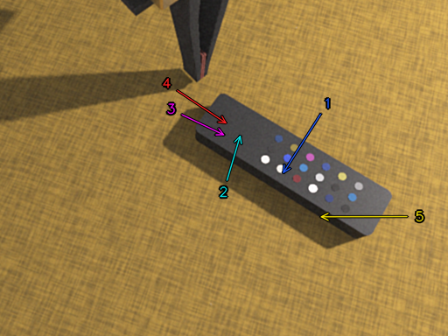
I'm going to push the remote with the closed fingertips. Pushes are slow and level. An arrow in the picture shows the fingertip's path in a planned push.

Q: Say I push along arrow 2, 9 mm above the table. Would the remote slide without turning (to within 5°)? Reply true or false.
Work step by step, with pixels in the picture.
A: The push goes from [226, 180] to [240, 136].
In the picture, it goes mostly up.
The center of mass is at [288, 164].
The push's line passes left of the center of mass.
Pushing up, left of the center of mass, turns it clockwise.
Answer: false
